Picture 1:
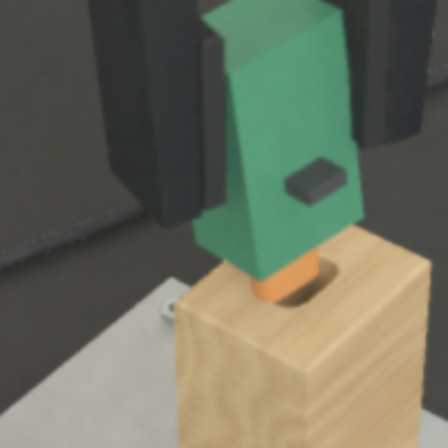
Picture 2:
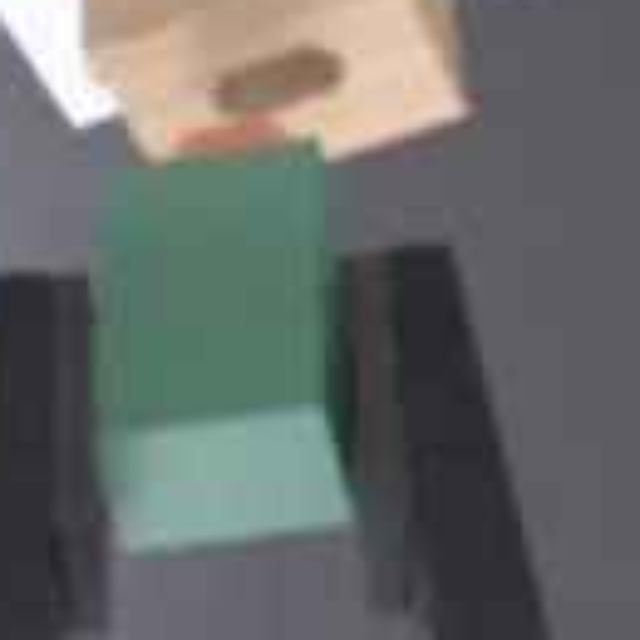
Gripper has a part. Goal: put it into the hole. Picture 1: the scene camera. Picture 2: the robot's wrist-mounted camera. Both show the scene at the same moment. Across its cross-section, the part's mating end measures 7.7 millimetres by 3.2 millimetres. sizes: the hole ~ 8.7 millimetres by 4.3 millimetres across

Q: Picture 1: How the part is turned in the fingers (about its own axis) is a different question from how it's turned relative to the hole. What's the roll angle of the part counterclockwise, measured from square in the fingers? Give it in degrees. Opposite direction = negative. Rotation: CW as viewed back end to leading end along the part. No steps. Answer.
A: 10

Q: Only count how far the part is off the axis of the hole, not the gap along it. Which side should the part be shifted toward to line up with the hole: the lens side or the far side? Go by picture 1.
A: the far side

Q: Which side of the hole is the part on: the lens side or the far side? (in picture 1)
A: the lens side

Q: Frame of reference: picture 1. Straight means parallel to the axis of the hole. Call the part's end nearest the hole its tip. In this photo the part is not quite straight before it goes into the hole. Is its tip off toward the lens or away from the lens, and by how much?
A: Toward the lens, 3°

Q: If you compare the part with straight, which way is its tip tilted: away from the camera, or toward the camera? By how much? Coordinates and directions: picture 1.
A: Toward the camera, 3 degrees

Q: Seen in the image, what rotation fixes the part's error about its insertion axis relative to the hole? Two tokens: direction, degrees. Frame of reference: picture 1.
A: anticlockwise 11

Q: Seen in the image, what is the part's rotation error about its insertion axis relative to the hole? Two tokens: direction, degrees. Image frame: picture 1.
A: clockwise 11

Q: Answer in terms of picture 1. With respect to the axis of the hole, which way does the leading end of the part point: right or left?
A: right

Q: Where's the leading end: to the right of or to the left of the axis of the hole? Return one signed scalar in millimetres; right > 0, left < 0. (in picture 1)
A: -2

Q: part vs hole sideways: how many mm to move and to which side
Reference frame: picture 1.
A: 2 mm, right

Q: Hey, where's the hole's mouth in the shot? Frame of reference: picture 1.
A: [302, 279]

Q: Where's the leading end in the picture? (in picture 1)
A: [286, 282]

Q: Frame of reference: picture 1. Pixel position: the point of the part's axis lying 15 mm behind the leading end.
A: [269, 157]

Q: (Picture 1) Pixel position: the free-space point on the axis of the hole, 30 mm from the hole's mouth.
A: [307, 30]

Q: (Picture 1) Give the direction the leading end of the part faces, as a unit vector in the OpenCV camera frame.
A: [0.19, 0.81, 0.56]

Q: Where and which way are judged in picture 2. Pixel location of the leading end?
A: [232, 143]

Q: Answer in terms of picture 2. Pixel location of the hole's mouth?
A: [279, 85]

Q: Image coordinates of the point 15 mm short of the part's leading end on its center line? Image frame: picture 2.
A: [227, 301]

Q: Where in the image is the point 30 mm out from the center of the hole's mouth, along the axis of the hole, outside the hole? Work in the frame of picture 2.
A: [316, 453]

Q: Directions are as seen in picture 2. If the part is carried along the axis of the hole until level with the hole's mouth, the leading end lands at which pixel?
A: [230, 113]

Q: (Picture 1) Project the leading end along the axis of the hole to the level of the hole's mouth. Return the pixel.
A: [286, 303]

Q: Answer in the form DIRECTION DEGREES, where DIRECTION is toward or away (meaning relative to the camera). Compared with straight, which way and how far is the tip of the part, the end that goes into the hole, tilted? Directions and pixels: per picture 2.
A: away 6

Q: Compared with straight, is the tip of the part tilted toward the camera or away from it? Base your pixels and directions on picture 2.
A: The tip is tilted 6° away from the camera.
